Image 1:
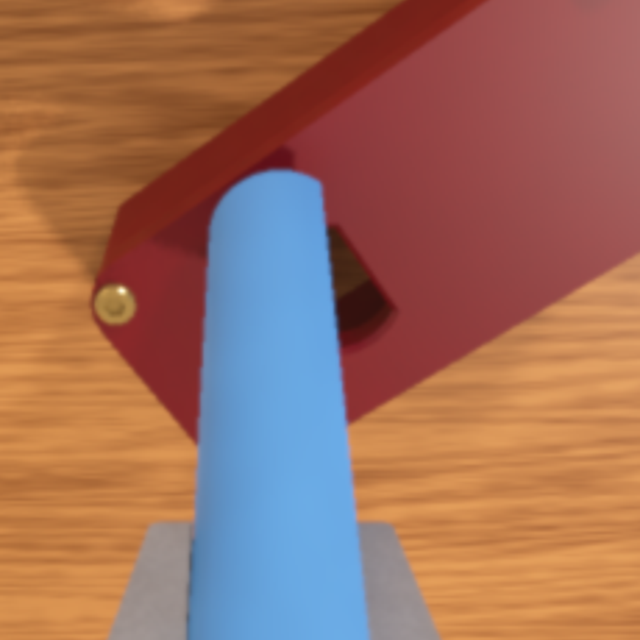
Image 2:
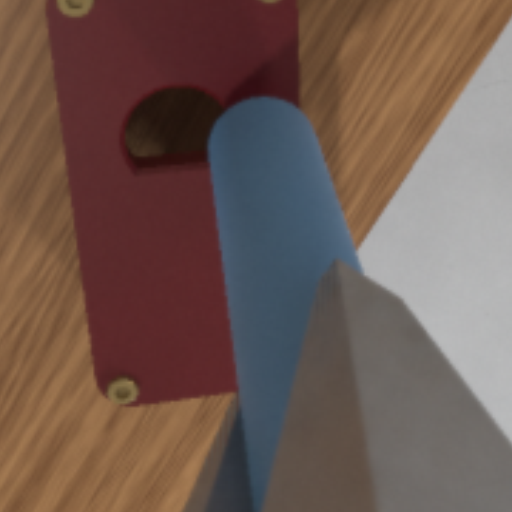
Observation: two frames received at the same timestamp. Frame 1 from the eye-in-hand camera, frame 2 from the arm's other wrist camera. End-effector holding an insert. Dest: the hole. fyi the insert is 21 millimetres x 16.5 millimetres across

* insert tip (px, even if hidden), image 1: [278, 234]
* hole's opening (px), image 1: [332, 292]
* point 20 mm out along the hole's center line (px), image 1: [336, 347]
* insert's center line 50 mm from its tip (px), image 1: [286, 414]
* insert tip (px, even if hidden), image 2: [262, 145]
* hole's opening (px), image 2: [179, 138]
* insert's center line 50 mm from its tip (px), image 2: [291, 271]
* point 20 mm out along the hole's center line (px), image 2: [190, 182]
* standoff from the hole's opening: 7.1 mm
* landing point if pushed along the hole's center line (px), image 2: [256, 131]
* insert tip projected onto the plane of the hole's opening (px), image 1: [278, 217]
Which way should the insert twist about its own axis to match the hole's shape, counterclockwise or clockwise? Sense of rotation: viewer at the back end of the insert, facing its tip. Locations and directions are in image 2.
counterclockwise
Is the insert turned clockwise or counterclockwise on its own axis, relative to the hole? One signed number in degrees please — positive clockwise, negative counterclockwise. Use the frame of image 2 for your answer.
36
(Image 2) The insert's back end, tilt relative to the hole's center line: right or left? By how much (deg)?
left, 4°
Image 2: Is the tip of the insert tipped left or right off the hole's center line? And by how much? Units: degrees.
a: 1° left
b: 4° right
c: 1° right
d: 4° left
b
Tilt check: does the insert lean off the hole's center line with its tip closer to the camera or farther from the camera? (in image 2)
farther
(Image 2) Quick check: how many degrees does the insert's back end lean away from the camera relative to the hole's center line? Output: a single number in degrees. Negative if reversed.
-2
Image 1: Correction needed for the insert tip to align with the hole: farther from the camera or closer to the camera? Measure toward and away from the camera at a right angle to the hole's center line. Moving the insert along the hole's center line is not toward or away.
farther
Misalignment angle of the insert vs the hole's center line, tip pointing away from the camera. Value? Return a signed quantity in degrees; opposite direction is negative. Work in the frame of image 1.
-4
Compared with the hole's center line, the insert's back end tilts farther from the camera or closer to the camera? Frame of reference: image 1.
farther
